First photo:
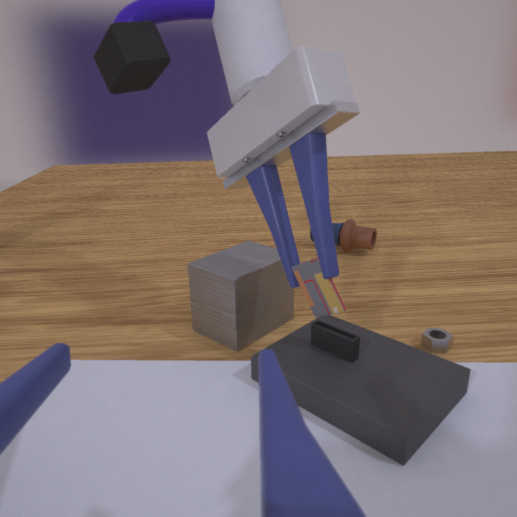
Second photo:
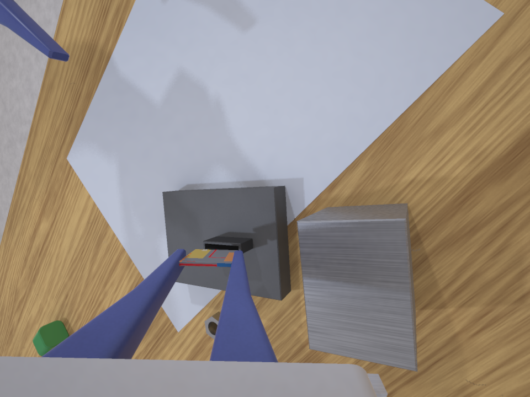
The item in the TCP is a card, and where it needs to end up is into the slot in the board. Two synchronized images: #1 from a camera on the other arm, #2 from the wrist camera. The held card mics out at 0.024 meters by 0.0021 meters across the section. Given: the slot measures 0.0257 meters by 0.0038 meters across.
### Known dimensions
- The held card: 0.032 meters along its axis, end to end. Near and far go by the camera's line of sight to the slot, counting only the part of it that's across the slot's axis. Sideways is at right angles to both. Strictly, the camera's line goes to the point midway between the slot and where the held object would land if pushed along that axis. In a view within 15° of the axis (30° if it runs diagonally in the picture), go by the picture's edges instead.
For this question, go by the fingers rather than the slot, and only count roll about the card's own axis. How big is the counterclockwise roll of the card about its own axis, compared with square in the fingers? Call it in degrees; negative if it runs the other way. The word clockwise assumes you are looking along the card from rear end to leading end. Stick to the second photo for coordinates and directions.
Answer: 0
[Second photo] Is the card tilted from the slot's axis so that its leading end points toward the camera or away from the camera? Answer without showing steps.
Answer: away
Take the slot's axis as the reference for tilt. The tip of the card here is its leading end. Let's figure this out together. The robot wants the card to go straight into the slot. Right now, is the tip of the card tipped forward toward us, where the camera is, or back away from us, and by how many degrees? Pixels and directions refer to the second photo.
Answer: Back away from us, 29 degrees.
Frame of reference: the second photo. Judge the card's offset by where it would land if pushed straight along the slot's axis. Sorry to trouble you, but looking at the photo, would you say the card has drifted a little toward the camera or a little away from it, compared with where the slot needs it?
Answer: toward
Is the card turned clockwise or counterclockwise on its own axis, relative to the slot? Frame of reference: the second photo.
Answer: clockwise
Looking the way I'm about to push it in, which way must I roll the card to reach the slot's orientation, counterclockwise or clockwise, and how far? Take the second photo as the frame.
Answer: Counterclockwise, 4°.
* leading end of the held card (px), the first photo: (330, 314)
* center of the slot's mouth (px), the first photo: (334, 329)
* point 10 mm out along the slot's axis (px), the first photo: (335, 313)
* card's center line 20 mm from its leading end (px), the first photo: (314, 281)
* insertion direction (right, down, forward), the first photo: [0.02, 0.93, 0.36]
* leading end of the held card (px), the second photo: (216, 251)
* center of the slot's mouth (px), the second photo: (221, 247)
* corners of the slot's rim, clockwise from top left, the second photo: (204, 243), (238, 245), (239, 252), (204, 249)
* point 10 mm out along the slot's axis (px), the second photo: (210, 252)
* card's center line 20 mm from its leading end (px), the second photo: (210, 258)
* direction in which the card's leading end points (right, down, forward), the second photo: [-0.02, 0.01, 1.00]
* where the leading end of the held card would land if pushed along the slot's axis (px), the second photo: (225, 247)
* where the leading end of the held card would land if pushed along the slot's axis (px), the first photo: (329, 327)
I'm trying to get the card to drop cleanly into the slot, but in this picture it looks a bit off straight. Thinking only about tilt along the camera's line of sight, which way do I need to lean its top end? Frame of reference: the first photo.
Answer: Toward the camera
